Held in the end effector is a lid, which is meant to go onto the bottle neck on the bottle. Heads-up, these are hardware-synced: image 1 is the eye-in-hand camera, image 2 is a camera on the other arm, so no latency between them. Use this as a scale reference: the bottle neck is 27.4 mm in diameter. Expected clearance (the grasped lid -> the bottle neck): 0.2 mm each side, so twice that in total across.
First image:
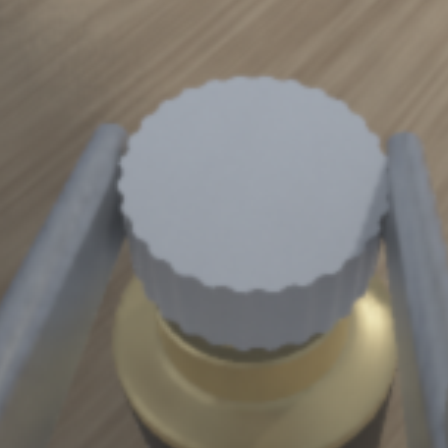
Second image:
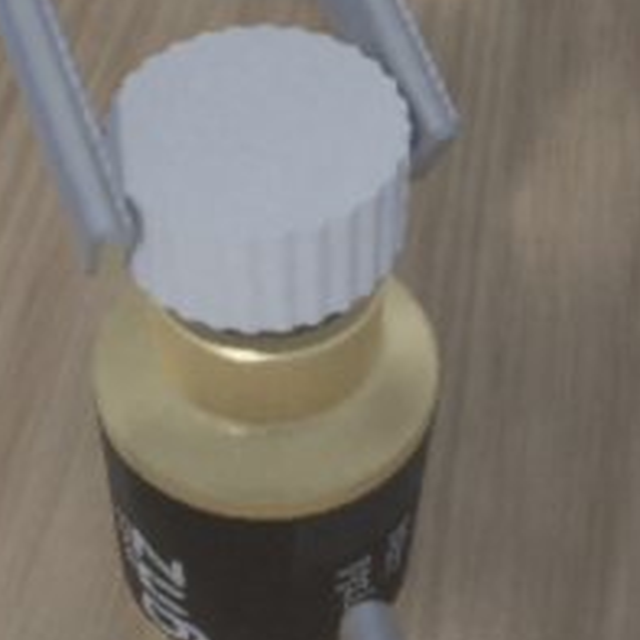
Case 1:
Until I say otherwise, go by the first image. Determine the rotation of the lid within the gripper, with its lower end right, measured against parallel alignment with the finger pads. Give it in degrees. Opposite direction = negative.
-2

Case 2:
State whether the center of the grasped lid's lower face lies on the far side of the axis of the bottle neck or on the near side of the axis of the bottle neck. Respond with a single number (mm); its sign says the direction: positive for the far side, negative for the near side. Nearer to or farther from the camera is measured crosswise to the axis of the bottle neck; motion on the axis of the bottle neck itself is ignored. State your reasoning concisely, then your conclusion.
The first image: lower end at [254, 240], bottle neck at [249, 275]
The second image: lower end at [260, 219], bottle neck at [266, 262]
Let g be the gap along the axis, d the offset away from the first image's camera, and s the offset to the right in the first image
s ≈ 1.0 mm
In the first image it looks 4.4 mm out along the axis: 0.51 g + 0.86 d - 0.01 s = 4.4
In the second image it looks 4.7 mm out along the axis: 0.67 g - 0.64 d - 0.38 s = 4.7
Solving: g = 8.0 mm, d = 0.4 mm
Answer: 0.4
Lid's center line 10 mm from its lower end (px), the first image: [254, 196]
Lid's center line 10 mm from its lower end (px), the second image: [256, 153]
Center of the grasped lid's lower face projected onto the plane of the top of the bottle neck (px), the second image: [260, 268]
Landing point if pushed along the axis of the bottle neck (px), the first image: [256, 272]

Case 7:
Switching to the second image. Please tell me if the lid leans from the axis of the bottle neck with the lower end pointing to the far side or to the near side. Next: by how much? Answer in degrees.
Far side, 1 degree
